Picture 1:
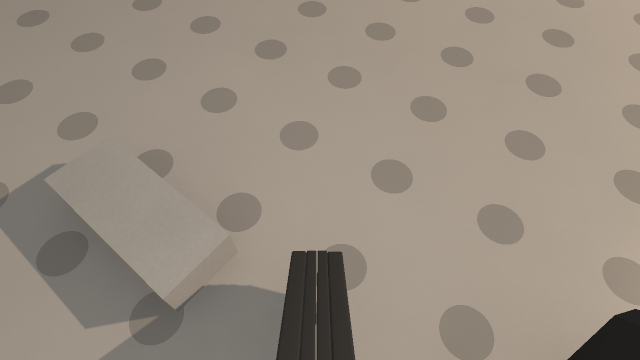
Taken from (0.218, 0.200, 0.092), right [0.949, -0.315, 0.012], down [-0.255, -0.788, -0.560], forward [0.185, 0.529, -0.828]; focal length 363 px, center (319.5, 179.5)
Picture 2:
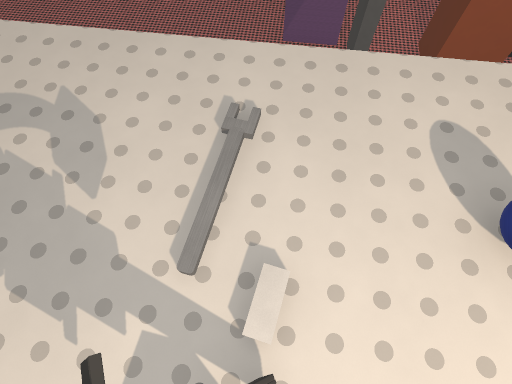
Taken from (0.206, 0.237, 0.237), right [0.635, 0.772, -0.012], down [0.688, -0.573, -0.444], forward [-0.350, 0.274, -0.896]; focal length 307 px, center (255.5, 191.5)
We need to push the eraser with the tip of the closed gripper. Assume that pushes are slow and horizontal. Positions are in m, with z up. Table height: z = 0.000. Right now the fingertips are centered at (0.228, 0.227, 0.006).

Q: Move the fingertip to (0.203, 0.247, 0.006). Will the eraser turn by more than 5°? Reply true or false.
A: false
